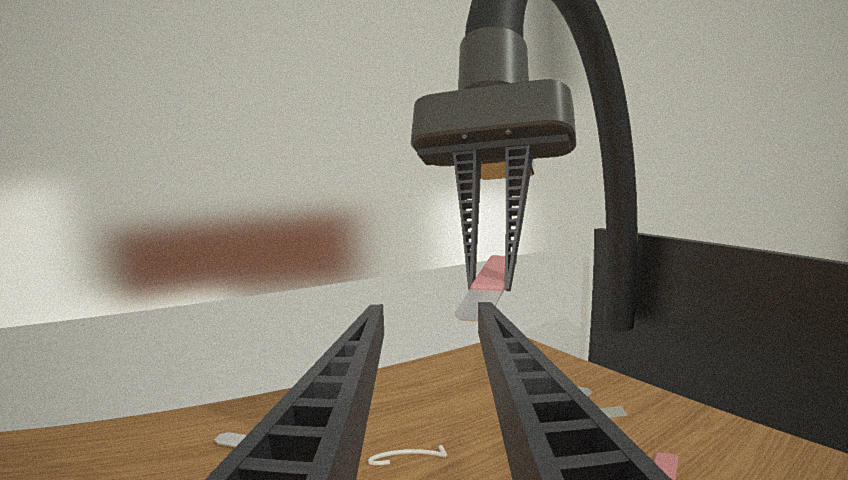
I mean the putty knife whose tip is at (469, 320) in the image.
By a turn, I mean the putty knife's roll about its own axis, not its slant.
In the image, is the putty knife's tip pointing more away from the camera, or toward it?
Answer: toward
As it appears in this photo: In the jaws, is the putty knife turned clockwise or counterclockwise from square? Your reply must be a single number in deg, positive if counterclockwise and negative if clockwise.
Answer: -4
